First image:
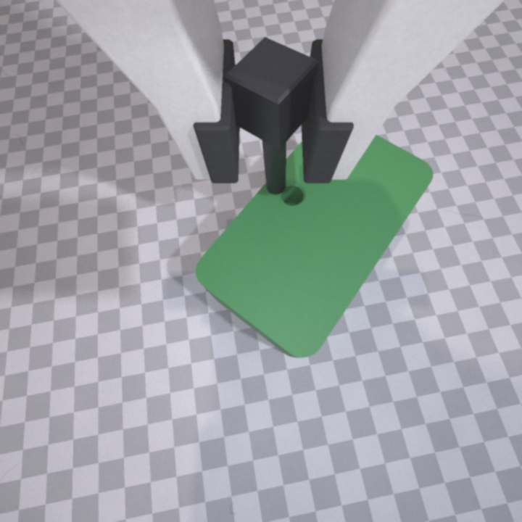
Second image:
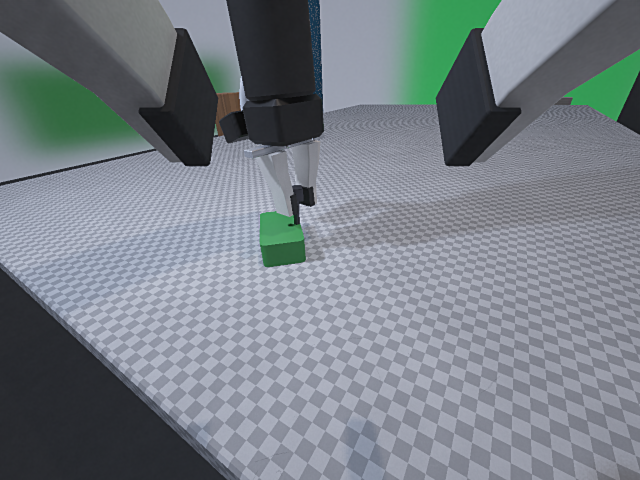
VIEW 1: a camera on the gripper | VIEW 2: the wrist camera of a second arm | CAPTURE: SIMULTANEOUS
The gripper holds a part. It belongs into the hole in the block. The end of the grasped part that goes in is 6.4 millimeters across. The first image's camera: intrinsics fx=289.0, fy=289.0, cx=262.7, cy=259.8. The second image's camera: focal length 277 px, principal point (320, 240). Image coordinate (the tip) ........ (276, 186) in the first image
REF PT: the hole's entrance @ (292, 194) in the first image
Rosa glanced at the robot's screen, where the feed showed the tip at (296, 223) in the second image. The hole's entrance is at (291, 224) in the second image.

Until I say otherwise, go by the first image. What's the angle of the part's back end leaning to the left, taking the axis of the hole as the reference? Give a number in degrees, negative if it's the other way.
3
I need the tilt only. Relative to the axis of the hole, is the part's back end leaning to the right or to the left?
left
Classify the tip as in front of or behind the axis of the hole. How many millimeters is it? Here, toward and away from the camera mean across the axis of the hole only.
behind, 2.3 mm
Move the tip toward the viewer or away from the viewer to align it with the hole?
toward
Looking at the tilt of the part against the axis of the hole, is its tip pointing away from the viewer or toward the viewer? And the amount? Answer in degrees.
toward, 1°
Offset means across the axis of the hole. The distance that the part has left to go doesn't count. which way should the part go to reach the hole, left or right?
right
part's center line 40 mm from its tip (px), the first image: (271, 68)
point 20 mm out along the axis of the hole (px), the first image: (298, 152)
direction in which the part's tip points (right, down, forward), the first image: [0.07, 0.34, 0.94]
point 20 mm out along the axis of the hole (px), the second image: (289, 207)
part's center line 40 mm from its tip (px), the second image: (295, 187)
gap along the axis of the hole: 0.3 mm
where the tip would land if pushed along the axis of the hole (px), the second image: (296, 223)
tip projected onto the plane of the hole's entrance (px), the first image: (276, 186)
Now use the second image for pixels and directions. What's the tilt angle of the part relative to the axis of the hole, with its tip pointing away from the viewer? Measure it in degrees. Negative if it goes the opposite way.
-1
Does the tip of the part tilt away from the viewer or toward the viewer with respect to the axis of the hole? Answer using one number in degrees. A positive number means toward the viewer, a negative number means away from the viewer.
1
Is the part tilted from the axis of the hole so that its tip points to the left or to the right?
left
